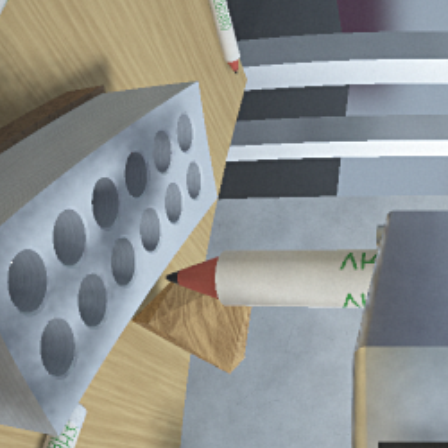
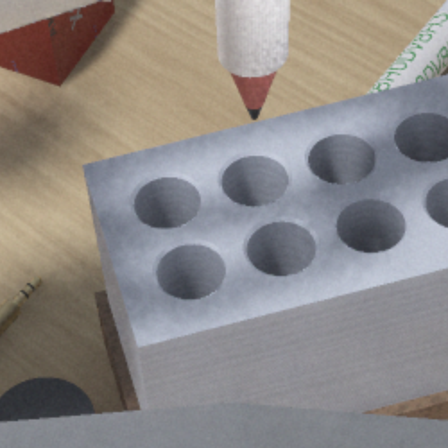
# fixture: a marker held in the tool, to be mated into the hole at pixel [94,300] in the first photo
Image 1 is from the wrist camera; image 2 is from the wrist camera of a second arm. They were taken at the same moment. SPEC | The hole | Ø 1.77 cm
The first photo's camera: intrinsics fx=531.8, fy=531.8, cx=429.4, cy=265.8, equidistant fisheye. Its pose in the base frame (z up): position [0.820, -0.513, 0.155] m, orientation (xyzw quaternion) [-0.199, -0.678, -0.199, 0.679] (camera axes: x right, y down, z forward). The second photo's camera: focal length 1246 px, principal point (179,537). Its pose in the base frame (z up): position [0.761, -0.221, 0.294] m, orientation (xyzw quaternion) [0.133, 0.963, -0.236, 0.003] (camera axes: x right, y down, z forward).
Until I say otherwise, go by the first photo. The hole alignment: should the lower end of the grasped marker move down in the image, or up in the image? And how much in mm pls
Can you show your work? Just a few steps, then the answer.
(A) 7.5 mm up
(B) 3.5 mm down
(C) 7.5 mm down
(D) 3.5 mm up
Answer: Leading end at (166,277), hole at (94,300)
Gap along the axis ≈ 33.7 mm
Pushed straight in, it lands at (79,276)
Its miss has a component of 23.3 px up in the image
Scale that way ≈ 3.1 px/mm
Offset = 23.3 / 3.1 = 7.5 mm
Final answer: C
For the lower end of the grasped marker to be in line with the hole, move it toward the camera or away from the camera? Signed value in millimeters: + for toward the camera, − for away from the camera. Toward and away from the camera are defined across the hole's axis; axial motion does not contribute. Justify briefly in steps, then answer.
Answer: The first photo: leading end at (166,277), hole at (94,300)
The second photo: leading end at (254,117), hole at (281,246)
Let g be the gap along the axis, d the offset away from the first photo's camera, and s the offset downward in the first photo
s ≈ -7.5 mm
In the first photo it looks 21.7 mm out along the axis: 0.81 g + 0.59 d + 0.01 s = 21.7
In the second photo it looks -6.5 mm across the axis (right is positive): 0.95 d - 0.32 s = -6.5
Solving: g = 33.7 mm, d = -9.4 mm
Final answer: -9.4
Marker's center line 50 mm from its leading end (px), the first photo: (330,278)
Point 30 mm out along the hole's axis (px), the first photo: (170,302)
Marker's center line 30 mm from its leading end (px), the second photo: (252,11)
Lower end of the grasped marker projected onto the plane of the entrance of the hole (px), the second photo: (256,215)
